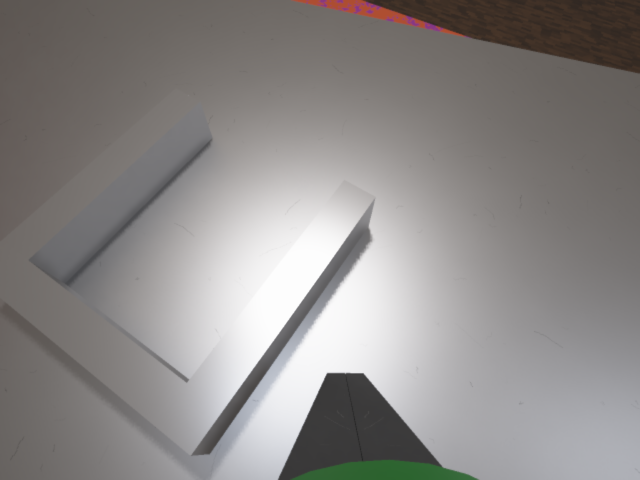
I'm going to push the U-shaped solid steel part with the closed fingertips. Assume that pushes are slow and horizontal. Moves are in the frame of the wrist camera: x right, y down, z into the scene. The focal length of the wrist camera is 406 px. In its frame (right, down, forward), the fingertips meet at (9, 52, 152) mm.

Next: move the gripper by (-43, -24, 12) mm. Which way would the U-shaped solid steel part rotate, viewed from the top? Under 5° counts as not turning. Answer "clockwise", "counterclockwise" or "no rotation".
no rotation

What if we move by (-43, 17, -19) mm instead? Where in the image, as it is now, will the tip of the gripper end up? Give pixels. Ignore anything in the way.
(216, 449)

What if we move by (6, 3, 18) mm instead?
(355, 370)

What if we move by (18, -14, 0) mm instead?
(393, 340)

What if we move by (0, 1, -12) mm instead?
(346, 391)
